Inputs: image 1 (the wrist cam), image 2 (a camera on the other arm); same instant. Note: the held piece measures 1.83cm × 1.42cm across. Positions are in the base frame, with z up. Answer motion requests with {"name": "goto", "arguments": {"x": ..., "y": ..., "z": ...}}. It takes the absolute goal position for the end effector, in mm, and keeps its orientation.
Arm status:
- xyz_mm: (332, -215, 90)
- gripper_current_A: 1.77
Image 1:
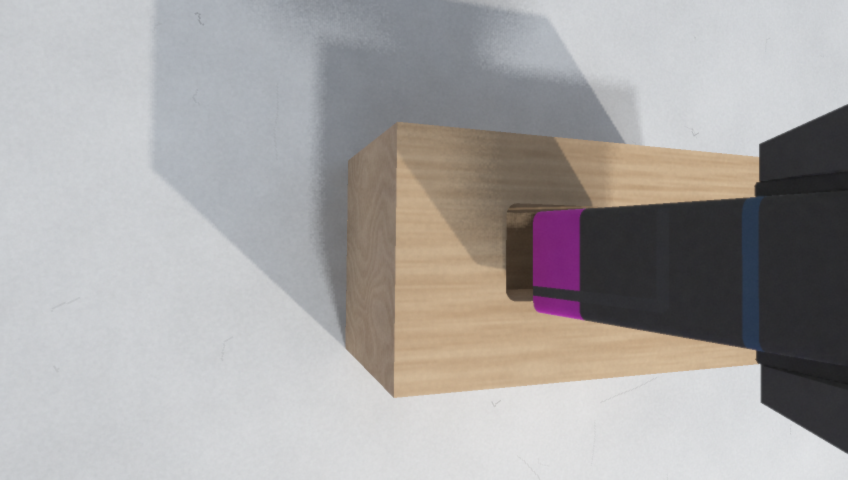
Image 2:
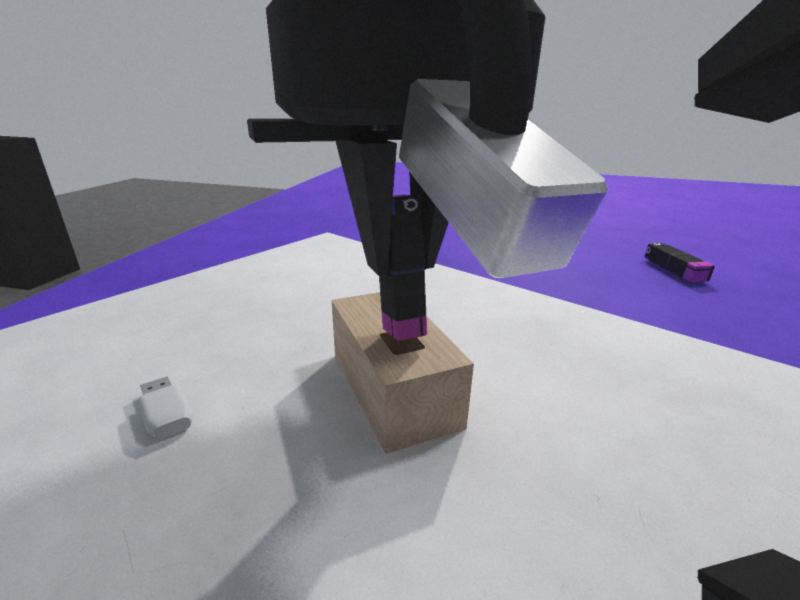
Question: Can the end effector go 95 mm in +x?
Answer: {"name": "goto", "arguments": {"x": 427, "y": -215, "z": 90}}
